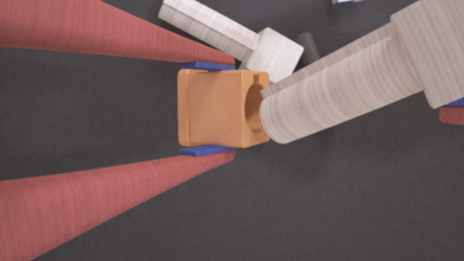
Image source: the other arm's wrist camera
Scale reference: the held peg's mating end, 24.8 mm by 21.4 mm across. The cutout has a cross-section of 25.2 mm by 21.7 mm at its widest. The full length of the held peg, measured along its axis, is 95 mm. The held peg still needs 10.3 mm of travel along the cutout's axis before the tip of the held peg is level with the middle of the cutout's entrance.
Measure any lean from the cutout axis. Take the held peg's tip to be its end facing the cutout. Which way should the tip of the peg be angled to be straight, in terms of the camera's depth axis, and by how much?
Toward the camera, 17°

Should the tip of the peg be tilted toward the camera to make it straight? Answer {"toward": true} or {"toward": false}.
{"toward": true}

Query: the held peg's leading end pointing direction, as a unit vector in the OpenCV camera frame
[-0.65, 0.35, 0.67]

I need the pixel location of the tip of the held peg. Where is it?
(278, 119)

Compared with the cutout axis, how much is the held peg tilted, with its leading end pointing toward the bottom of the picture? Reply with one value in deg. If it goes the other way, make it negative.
20

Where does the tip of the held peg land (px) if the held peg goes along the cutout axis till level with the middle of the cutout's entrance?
(256, 118)

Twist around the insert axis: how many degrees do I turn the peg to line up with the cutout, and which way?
12°, clockwise

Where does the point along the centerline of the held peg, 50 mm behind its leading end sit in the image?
(380, 73)

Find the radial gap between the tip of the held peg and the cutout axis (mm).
4.8 mm
